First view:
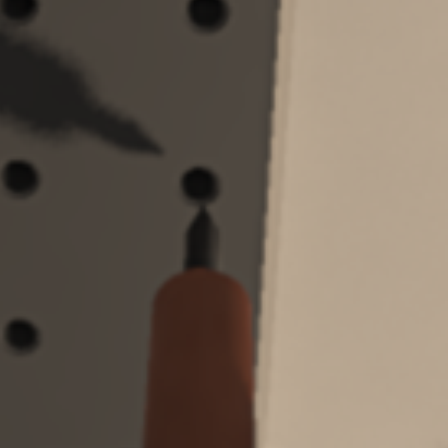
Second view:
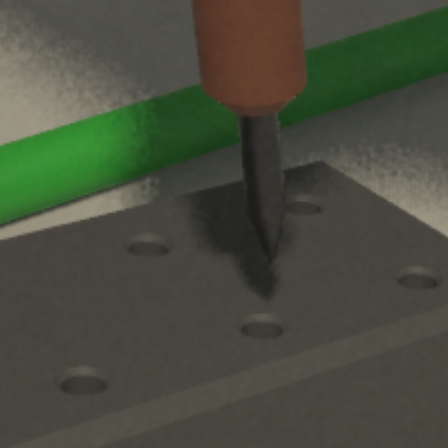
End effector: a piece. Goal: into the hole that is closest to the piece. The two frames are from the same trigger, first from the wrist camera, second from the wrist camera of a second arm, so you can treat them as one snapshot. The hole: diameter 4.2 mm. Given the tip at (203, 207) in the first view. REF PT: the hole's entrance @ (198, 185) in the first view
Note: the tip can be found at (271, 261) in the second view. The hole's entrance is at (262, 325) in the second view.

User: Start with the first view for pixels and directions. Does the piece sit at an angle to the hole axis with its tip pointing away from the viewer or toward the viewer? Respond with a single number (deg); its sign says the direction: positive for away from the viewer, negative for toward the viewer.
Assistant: -7
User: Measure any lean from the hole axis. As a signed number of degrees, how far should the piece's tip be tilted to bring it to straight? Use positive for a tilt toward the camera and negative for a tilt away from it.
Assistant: -7°
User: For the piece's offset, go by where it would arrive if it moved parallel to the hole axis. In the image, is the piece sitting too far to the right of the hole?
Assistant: Yes
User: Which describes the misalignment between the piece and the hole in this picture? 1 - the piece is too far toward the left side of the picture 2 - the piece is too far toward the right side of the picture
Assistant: 2
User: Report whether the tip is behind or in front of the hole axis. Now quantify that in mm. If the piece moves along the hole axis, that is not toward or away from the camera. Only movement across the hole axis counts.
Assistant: 0.6 mm in front
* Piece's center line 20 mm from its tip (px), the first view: (201, 317)
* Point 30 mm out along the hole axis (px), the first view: (193, 314)
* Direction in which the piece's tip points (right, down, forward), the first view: [0.03, -0.47, 0.88]
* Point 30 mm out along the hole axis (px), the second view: (265, 31)
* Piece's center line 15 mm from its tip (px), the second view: (257, 120)
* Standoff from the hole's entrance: 7.2 mm
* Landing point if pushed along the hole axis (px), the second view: (270, 327)
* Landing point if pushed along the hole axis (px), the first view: (203, 181)
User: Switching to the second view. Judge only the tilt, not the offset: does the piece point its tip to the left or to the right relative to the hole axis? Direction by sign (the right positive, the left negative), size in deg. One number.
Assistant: 5
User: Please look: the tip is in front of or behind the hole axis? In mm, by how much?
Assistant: 0.2 mm in front
